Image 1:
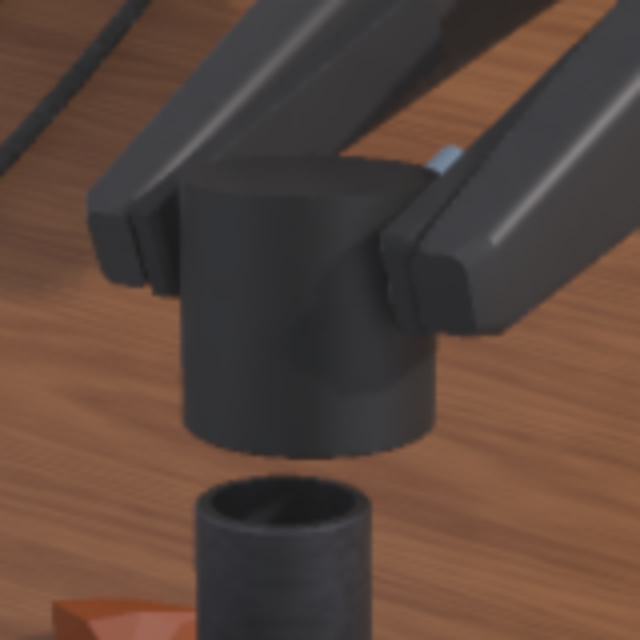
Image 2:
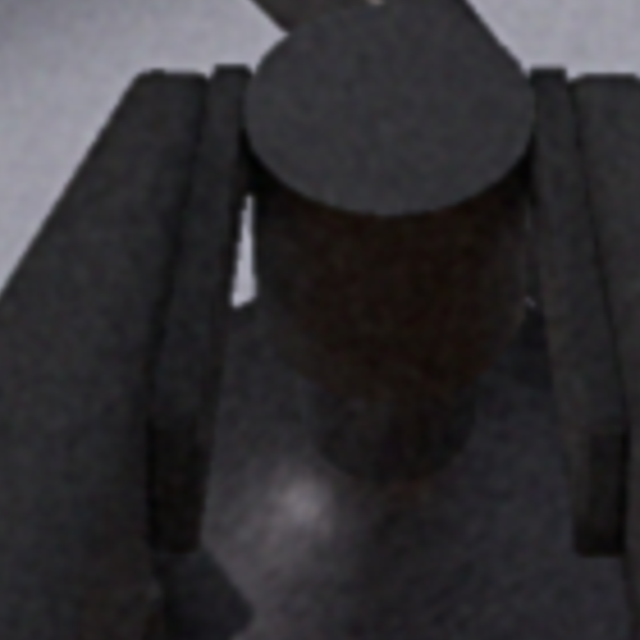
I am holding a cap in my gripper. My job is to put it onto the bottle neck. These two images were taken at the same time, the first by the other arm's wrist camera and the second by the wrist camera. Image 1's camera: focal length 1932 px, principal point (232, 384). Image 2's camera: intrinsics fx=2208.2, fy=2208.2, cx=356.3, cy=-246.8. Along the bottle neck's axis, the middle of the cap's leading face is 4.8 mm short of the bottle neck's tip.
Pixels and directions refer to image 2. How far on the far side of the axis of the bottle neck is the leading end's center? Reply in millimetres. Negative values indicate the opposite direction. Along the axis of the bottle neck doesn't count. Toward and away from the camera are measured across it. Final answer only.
-3.2
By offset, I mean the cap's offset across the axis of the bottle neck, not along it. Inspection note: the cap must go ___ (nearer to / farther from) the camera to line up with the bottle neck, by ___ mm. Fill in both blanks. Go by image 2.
Farther from, 3.2 mm
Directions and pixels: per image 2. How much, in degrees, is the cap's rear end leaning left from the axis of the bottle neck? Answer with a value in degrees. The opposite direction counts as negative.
0
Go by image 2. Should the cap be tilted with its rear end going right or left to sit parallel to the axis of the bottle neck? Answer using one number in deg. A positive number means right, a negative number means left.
0
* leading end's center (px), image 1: (308, 422)
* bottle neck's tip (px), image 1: (283, 501)
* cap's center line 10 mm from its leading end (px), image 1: (309, 281)
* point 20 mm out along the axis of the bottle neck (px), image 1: (281, 213)
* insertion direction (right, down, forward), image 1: [0.01, 0.96, 0.26]
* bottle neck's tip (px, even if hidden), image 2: (389, 304)
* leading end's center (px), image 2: (389, 294)
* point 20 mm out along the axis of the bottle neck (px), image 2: (390, 91)
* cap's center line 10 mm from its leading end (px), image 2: (389, 187)
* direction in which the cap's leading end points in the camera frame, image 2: [0.01, 0.81, 0.59]
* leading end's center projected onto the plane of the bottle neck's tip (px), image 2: (389, 342)
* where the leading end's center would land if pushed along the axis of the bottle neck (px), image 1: (308, 488)
